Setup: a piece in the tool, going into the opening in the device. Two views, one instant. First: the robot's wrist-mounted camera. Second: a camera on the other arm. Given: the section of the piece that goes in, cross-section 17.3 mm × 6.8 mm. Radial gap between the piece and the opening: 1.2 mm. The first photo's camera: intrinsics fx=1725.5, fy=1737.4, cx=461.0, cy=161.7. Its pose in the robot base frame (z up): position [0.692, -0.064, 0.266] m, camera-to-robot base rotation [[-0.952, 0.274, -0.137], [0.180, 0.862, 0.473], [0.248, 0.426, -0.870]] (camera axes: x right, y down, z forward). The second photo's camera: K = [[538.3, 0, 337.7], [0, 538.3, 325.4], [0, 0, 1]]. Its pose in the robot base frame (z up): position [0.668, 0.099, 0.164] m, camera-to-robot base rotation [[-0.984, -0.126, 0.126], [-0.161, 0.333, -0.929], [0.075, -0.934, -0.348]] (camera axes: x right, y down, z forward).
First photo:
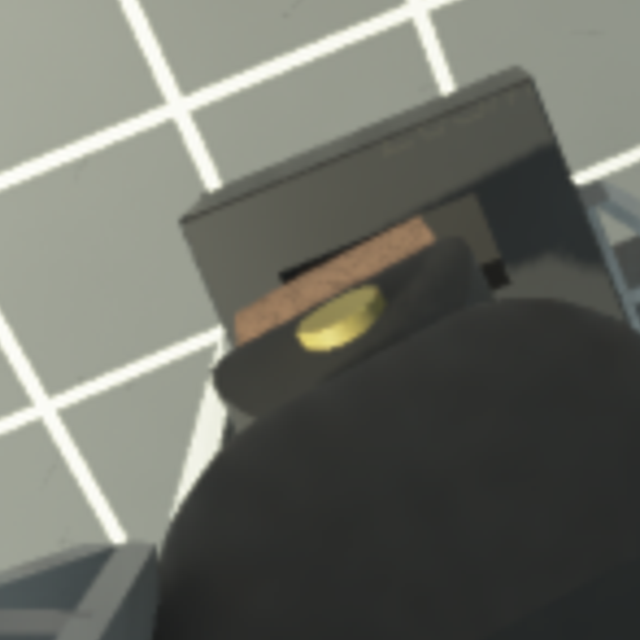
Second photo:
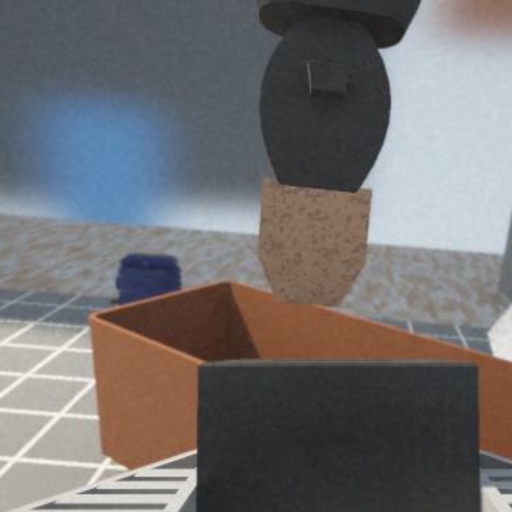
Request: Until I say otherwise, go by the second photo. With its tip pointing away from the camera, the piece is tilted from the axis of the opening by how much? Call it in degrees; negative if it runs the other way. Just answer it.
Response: 6
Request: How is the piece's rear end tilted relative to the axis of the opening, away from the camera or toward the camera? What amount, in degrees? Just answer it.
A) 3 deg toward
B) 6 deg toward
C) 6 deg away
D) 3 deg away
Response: B
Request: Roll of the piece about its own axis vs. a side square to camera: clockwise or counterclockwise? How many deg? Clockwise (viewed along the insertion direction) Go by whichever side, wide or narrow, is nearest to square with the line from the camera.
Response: 1 deg counterclockwise
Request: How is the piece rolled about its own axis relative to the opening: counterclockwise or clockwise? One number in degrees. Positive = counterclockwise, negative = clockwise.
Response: 5
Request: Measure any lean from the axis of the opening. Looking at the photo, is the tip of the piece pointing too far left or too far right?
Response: It's pointing too far left.
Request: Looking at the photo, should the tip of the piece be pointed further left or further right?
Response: It should be pointed further right.
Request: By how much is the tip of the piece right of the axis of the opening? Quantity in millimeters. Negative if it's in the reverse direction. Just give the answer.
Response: -4
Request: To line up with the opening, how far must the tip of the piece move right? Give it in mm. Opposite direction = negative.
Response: 4
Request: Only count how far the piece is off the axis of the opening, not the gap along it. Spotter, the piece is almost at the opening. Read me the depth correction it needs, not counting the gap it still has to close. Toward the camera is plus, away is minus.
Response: +3 mm
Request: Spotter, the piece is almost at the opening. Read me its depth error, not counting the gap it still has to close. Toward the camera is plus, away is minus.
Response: -3 mm
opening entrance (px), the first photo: [394, 278]
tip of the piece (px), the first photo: [338, 281]
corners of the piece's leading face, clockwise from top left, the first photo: [276, 289], [379, 234], [399, 274], [297, 328]
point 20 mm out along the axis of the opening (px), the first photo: [393, 319]
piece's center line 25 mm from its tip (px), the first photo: [367, 357]
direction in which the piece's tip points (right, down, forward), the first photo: [-0.16, -0.15, 0.98]
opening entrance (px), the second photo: [331, 360]
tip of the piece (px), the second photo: [307, 304]
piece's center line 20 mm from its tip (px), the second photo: [318, 183]
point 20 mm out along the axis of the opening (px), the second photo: [331, 236]
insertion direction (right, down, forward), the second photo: [0.00, 1.00, -0.05]
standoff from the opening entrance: 9 mm
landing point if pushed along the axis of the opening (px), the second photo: [306, 360]
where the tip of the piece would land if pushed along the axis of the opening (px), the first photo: [342, 264]
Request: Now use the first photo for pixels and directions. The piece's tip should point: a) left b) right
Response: b
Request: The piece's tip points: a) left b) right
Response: a
